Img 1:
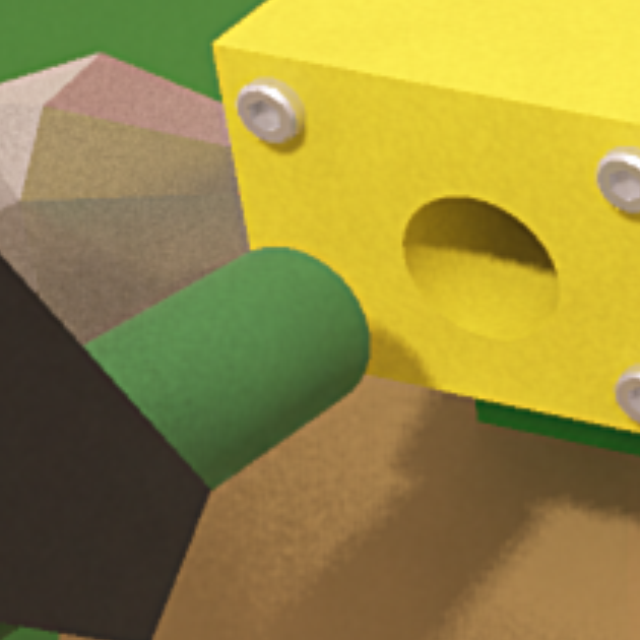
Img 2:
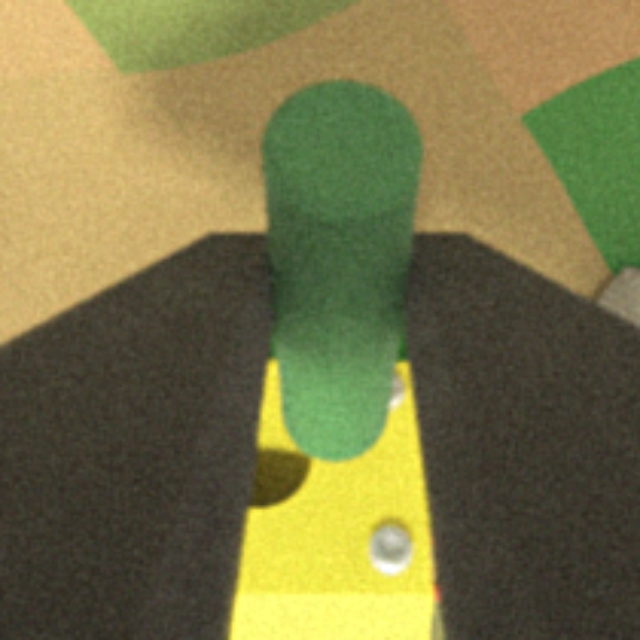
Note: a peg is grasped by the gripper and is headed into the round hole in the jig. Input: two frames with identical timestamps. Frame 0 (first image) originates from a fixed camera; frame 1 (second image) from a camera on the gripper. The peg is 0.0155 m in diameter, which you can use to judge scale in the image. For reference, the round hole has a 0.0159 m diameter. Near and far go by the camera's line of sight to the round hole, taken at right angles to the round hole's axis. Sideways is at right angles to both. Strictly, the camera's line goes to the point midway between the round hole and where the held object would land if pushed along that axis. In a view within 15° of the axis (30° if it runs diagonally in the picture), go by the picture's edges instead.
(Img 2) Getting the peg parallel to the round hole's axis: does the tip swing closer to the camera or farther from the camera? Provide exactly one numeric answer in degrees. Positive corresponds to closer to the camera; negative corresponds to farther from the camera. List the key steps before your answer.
If it were straight, the peg would be seen about 31° from end-on
It's seen about 19° from end-on
Its back end leans 31 - 19 = 12° closer to the camera, so its tip points farther from the camera
Answer: 12
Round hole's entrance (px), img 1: (481, 269)
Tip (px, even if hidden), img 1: (301, 322)
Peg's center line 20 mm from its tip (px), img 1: (158, 412)
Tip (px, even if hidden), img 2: (335, 408)
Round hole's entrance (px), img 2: (259, 456)
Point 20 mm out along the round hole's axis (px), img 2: (253, 378)
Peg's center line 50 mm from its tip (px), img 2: (339, 247)
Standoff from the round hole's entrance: 12.1 mm
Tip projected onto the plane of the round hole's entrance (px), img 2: (335, 453)
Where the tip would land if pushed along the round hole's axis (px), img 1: (372, 251)
